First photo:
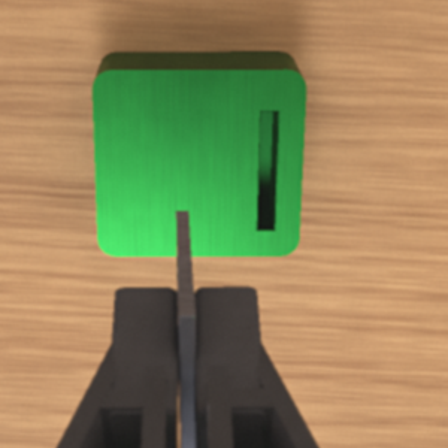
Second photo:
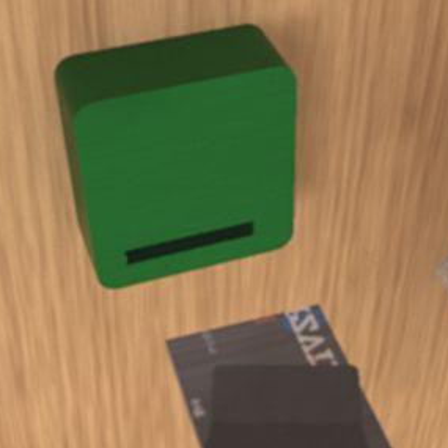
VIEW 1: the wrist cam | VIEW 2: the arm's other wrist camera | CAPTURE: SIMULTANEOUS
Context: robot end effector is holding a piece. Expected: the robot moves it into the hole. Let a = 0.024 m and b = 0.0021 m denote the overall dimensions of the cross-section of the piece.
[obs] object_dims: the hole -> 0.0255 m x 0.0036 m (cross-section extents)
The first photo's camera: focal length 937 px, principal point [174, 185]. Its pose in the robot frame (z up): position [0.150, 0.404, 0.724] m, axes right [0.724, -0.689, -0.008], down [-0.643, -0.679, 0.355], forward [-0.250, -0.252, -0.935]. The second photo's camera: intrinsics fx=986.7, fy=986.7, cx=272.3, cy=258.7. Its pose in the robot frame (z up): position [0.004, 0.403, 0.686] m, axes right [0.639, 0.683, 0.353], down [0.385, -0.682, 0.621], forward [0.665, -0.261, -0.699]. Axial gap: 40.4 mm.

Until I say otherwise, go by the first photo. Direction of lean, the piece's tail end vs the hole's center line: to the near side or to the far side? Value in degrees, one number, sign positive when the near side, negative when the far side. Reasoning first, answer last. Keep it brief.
If it were straight, the piece would be seen about 26° from end-on
It's seen about 29° from end-on
Its tail end leans 29 - 26 = 3° to the far side, so its leading end points to the near side
So: -3

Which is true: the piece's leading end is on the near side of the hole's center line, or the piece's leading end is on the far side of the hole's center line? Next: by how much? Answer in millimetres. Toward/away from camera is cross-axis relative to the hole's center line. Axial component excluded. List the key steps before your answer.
The first photo: leading end at [182, 277], hole at [267, 172]
The second photo: leading end at [243, 325], hole at [191, 243]
Let g be the gap along the axis, d the offset away from the first photo's camera, and s the offset to the right in the first photo
s ≈ -17.5 mm
In the first photo it looks 13.2 mm out along the axis: 0.35 g + 0.93 d + 0.12 s = 13.2
In the second photo it looks 14.5 mm out along the axis: 0.68 g - 0.12 d + 0.73 s = 14.5
Solving: g = 40.3 mm, d = 1.3 mm
So: 1.3 mm to the far side

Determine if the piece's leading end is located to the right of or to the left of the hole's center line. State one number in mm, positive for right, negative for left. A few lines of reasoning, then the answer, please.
Leading end at [182, 277], hole at [267, 172]
Gap along the axis ≈ 40.4 mm
Pushed straight in, it lands at [182, 188]
Its miss has a component of 86.4 px left
Scale that way ≈ 4.94 px/mm
Offset = 86.4 / 4.94 = 17.5 mm
So: -17.5

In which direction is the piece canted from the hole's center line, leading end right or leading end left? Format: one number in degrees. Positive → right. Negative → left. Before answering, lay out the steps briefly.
Leading end at [182, 277]
30 mm back along its center line: [187, 385]
If it were straight, that would be at [183, 377]
The difference has a component of 3.1 px right
At about 7.48 px/mm, that's 3.1 / 7.48 = 0.4 mm
Its tail end leans asin(0.4 / 30) = 1° that way, so its leading end points left
So: -1
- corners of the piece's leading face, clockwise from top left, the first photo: [175, 210], [189, 210], [189, 339], [177, 340]
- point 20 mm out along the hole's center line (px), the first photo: [277, 209]
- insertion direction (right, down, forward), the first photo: [0.01, -0.36, 0.93]
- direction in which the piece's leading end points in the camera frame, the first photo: [-0.01, -0.39, 0.92]
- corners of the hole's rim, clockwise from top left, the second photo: [125, 251], [254, 221], [254, 235], [127, 265]
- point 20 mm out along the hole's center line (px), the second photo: [225, 312]
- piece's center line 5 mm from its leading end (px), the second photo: [253, 349]
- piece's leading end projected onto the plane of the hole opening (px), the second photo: [168, 174]
